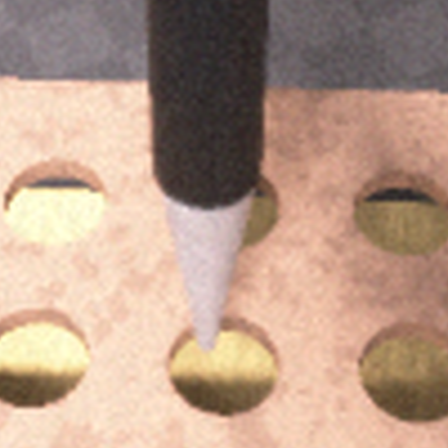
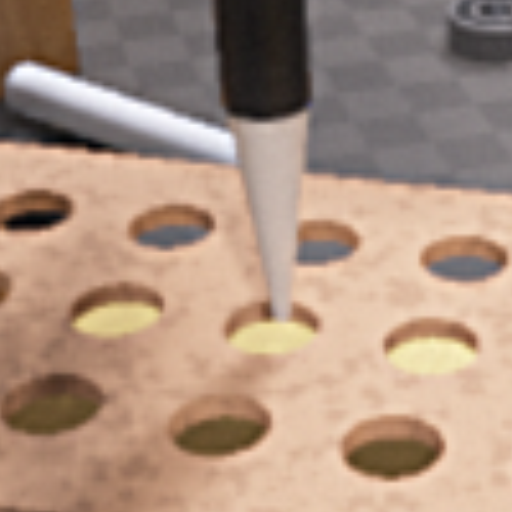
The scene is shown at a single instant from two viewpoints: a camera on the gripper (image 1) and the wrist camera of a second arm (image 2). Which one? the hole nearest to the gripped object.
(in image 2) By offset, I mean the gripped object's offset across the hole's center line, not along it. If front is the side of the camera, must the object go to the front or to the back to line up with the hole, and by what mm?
To the back, 1.9 mm.
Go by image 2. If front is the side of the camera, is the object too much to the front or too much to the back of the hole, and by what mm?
Too much to the front, 1.9 mm.
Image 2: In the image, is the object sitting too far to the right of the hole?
Yes
